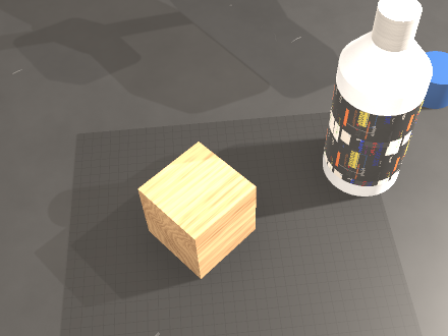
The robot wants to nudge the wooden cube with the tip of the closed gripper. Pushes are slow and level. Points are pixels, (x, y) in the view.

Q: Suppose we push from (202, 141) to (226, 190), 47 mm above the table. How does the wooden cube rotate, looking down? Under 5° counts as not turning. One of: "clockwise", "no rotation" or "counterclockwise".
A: clockwise
